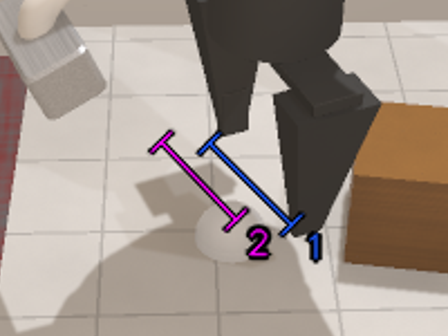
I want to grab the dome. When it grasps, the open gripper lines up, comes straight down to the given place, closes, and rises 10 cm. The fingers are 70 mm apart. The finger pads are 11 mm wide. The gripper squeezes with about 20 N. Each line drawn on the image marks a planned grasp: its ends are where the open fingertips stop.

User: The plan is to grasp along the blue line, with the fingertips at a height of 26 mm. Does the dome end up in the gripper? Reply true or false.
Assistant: false
